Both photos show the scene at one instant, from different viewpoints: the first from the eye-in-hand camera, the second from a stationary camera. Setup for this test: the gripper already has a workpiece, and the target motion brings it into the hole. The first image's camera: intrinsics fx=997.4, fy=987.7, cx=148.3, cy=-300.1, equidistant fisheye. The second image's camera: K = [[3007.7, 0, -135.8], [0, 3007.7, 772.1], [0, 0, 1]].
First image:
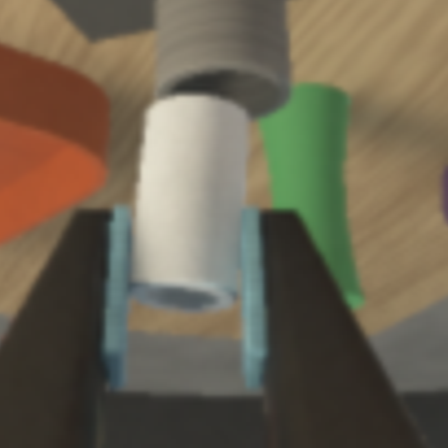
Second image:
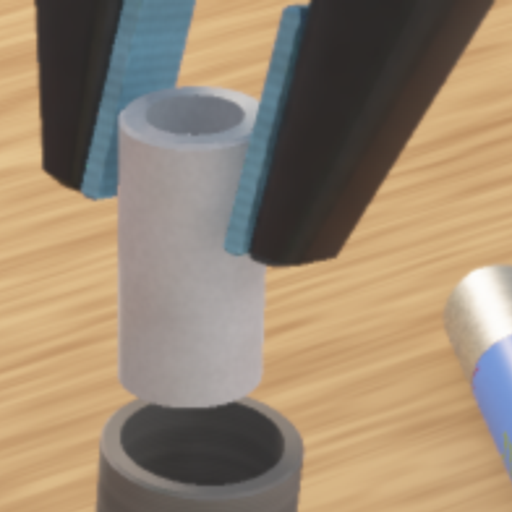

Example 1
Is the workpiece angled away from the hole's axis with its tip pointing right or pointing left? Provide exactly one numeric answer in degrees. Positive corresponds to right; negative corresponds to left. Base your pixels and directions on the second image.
+3
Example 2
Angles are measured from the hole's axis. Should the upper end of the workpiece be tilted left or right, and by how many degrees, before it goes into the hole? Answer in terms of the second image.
Right, 3 degrees
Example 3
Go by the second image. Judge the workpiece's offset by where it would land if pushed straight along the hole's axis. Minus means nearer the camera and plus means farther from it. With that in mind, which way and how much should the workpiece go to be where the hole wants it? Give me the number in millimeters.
-4 mm
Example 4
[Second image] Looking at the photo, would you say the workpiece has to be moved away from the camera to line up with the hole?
No
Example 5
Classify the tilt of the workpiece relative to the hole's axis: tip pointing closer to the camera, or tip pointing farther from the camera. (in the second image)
Closer
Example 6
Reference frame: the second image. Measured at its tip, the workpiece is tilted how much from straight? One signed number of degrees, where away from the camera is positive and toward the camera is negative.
-3°
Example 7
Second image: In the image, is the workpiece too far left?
Yes
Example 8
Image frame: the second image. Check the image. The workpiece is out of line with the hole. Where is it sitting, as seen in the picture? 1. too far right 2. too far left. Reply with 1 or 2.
2
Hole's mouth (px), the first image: (223, 96)
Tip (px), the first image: (198, 119)
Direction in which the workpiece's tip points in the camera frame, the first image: [0.10, -0.62, 0.78]
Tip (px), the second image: (189, 373)
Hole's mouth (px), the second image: (202, 440)
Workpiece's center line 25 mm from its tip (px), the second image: (194, 139)
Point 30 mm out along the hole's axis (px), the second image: (226, 169)
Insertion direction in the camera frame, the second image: [0.00, 0.78, 0.63]
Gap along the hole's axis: 5 mm
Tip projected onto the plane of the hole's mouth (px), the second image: (185, 416)
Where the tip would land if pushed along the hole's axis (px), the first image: (198, 89)
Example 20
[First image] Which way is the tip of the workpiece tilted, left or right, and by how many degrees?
Right, 4 degrees
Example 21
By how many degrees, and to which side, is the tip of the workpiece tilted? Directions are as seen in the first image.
4° to the right
